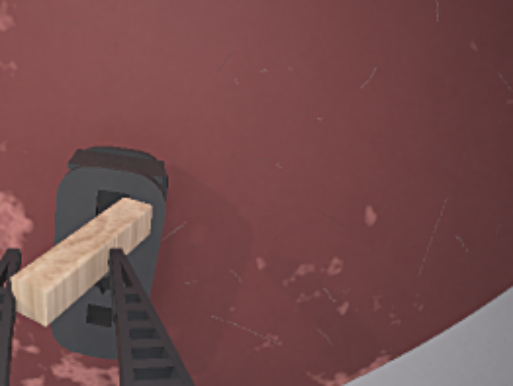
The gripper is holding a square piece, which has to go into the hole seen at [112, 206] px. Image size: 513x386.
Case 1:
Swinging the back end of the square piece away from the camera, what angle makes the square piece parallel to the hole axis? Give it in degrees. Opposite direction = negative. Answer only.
-5

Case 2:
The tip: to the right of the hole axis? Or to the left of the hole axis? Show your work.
Tip at x=136, y=216, hole at x=112, y=206
Gap along the axis ≈ 19.1 mm
Pushed straight in, it lands at x=140, y=195
Its miss has a component of 24.2 px to the right
Scale that way ≈ 2.27 px/mm
Offset = 24.2 / 2.27 = 10.7 mm
=> right

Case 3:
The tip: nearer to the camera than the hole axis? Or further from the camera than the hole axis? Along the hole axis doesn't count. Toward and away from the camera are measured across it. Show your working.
Tip at x=136, y=216, hole at x=112, y=206
Gap along the axis ≈ 19.1 mm
Pushed straight in, it lands at x=140, y=195
Its miss has a component of 18.1 px nearer to the camera
Scale that way ≈ 2.04 px/mm
Offset = 18.1 / 2.04 = 8.9 mm
=> nearer

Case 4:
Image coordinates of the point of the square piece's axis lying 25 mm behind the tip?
x=102, y=243

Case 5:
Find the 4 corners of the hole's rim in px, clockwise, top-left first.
x=98, y=189, x=130, y=194, x=126, y=223, x=95, y=217

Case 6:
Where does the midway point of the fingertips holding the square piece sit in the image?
x=64, y=253

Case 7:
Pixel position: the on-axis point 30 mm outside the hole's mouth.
x=100, y=240

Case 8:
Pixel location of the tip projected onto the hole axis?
x=105, y=227

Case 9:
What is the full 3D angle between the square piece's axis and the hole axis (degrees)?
23

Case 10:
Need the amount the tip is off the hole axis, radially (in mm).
13.8
